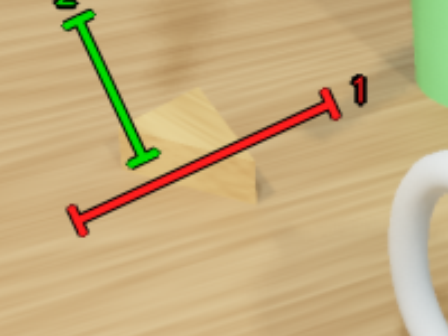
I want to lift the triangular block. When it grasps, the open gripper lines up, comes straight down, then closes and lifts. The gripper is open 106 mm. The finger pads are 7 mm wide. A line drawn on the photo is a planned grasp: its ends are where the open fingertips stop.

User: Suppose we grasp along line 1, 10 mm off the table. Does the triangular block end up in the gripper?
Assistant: Yes
